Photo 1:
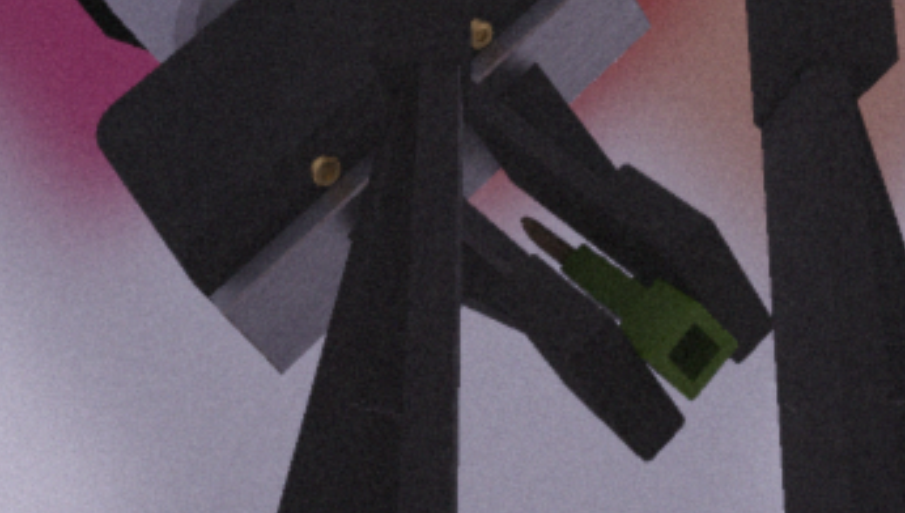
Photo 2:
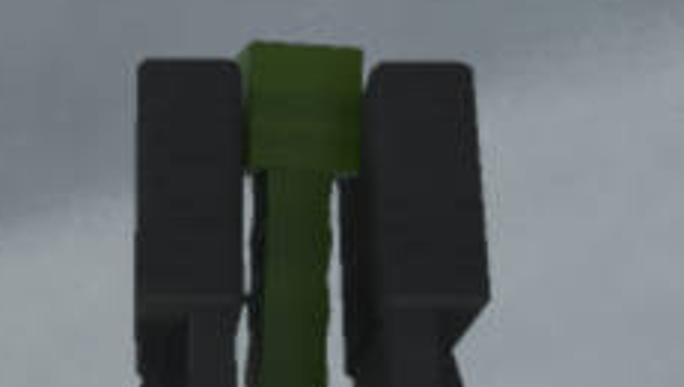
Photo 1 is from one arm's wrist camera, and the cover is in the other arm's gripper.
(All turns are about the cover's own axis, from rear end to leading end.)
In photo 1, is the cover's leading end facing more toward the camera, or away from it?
Toward
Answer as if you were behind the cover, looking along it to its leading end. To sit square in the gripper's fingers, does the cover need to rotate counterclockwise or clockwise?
Counterclockwise
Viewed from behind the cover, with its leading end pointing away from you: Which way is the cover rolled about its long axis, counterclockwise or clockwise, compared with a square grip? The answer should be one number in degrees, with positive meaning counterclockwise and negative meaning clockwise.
-6
